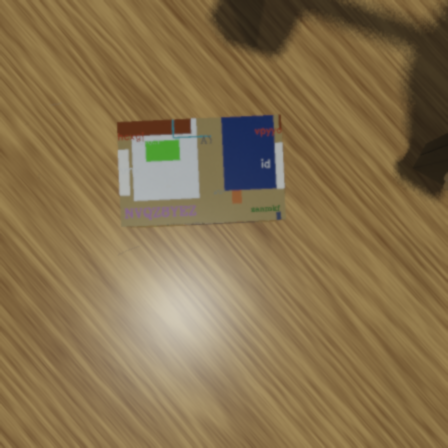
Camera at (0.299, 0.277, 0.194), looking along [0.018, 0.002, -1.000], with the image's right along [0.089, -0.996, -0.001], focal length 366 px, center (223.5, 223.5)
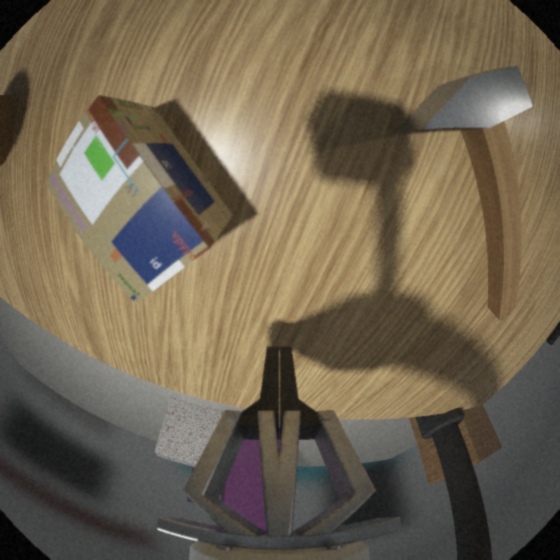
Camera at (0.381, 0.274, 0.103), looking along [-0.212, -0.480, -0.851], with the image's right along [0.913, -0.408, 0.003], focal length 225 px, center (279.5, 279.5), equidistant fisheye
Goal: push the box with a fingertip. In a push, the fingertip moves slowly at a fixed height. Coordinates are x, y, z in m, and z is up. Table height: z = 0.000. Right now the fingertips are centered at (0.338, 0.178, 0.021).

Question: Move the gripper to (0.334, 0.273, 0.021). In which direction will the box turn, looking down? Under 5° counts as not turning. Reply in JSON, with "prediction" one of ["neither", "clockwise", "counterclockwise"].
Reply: {"prediction": "counterclockwise"}

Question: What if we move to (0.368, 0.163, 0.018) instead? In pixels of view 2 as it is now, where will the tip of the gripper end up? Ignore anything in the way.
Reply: (334, 354)

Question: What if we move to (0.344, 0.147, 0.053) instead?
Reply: (310, 425)
